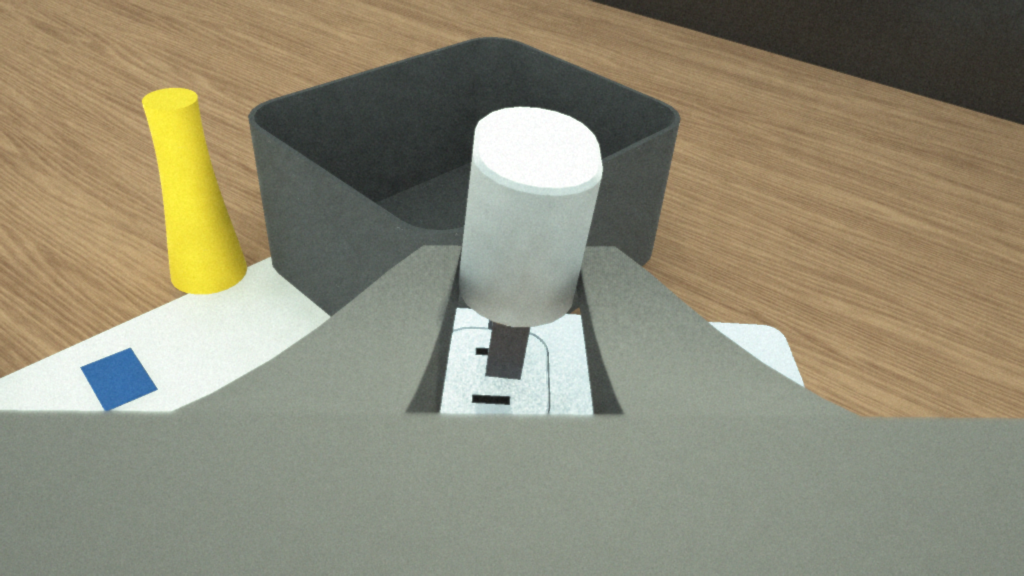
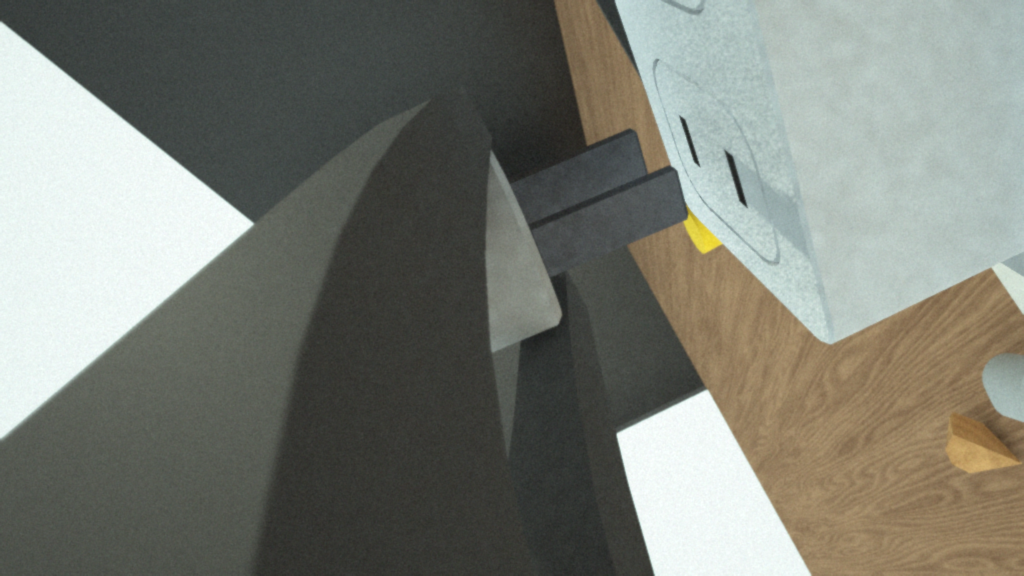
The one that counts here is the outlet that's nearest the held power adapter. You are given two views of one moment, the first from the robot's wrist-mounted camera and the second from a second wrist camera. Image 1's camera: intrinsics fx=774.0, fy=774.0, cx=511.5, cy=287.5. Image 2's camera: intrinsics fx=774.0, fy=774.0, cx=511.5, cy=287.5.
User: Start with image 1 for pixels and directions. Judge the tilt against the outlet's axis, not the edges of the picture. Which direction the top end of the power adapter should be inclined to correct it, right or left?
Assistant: It should be inclined to the left.

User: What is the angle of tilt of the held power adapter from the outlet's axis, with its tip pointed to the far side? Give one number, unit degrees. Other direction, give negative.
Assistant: 0

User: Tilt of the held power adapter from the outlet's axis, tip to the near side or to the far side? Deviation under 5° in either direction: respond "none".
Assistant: none

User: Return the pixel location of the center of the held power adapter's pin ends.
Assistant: (503, 352)

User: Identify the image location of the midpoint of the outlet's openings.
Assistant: (492, 375)

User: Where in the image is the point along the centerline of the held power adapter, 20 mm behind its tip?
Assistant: (518, 265)

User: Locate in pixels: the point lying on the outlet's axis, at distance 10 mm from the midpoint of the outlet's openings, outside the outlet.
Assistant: (494, 335)

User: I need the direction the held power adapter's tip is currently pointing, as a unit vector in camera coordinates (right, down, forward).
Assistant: [-0.13, 0.78, 0.61]

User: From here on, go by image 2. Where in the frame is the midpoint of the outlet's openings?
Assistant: (711, 159)

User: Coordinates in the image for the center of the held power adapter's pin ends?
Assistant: (660, 170)

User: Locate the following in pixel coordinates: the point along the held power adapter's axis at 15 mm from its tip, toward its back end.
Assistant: (540, 220)

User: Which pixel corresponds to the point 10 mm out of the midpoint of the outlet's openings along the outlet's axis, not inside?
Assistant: (634, 197)

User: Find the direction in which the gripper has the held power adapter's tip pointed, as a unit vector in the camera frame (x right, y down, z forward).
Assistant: [0.92, -0.39, 0.00]

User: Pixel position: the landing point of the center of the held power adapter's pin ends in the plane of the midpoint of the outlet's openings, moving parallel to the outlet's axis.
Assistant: (707, 146)

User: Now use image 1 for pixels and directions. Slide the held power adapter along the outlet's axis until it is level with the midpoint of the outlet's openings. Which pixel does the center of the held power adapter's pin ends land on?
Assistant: (501, 375)
